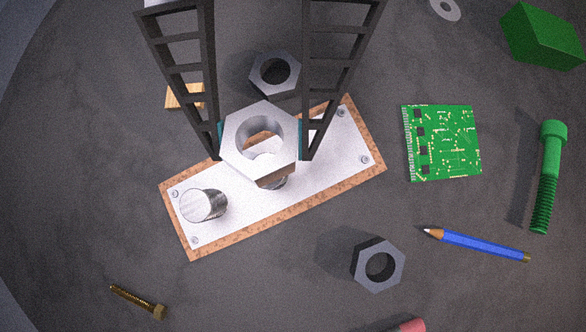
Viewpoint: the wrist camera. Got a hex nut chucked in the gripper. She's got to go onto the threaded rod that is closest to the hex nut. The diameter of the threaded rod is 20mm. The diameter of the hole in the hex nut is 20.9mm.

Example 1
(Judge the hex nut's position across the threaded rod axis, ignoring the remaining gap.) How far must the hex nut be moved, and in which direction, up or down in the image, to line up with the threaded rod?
9 mm down

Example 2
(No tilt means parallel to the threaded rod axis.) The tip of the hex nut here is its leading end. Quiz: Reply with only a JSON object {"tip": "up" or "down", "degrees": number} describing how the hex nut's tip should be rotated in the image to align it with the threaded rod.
{"tip": "up", "degrees": 10}

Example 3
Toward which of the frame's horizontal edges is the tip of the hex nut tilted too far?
Toward the bottom edge

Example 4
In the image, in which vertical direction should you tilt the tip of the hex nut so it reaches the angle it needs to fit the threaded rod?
Up
